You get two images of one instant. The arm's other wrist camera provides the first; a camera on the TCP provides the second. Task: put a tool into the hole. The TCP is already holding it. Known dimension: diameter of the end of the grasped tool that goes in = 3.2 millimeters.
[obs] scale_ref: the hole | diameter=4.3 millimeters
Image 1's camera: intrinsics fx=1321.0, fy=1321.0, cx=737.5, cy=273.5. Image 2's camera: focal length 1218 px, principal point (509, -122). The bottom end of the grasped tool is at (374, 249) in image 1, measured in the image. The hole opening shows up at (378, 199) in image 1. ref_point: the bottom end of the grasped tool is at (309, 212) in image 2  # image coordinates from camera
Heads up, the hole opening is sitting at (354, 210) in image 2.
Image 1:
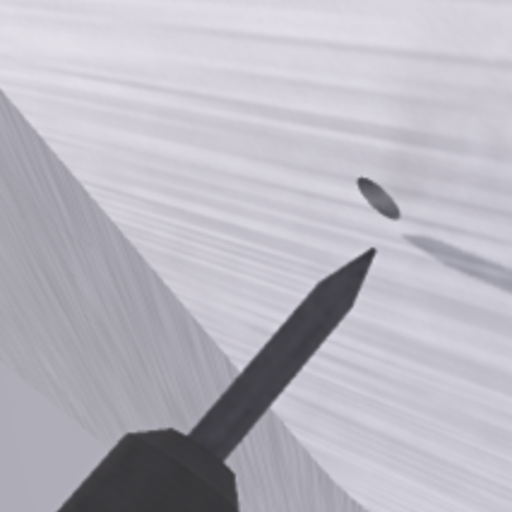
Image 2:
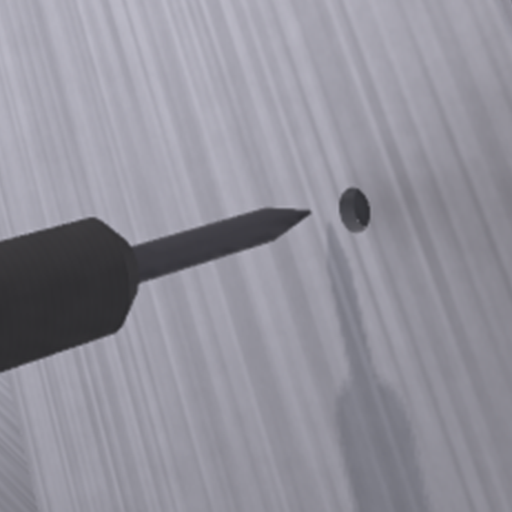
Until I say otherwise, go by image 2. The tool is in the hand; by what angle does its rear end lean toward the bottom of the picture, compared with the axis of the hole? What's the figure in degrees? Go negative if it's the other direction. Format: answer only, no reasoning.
3

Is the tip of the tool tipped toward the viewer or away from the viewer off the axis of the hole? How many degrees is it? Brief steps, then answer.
If it were straight, the tool would be seen about 50° from end-on
It's seen about 55° from end-on
Its rear end leans 55 - 50 = 5° away from the viewer, so its tip points toward the viewer
Answer: Toward, 5°

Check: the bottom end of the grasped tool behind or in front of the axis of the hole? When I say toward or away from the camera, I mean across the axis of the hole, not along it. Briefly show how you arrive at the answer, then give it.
Image 2: tip at (309, 212), hole at (354, 210)
Image 1: tip at (374, 249), hole at (378, 199)
Let g be the gap along the axis, d the offset away from image 2's camera, and s the offset downward in image 2
s ≈ -0.8 mm
In image 2 it looks 4.1 mm out along the axis: 0.74 g + 0.67 d = 4.1
In image 1 it looks 2.5 mm across the axis (down is positive): 0.76 d + 0.66 s = 2.5
Solving: g = 1.9 mm, d = 4.0 mm
Answer: Behind
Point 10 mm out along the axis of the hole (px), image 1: (282, 289)
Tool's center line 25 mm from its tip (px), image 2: (59, 287)
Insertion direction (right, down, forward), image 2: [0.63, 0.03, 0.77]
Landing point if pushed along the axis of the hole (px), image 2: (325, 208)
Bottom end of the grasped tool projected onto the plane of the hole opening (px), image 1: (391, 232)

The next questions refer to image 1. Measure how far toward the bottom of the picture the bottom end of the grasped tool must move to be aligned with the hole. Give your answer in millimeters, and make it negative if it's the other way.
-2.5

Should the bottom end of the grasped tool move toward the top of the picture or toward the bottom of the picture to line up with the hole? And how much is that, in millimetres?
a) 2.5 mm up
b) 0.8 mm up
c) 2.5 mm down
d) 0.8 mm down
a
